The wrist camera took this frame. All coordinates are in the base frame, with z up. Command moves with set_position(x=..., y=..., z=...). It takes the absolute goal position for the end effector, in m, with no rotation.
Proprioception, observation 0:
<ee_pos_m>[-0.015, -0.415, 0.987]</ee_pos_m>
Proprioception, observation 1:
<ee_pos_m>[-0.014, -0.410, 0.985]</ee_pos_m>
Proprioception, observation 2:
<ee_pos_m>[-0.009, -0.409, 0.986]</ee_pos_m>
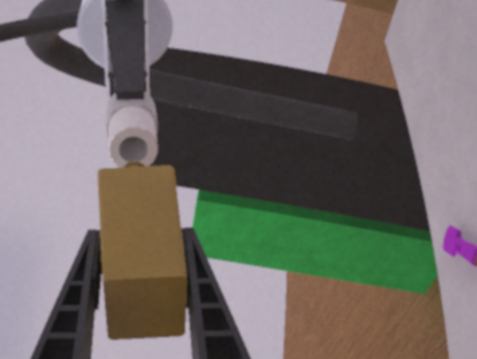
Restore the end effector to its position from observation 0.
set_position(x=-0.015, y=-0.415, z=0.987)
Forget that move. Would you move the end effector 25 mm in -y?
set_position(x=-0.009, y=-0.434, z=0.986)
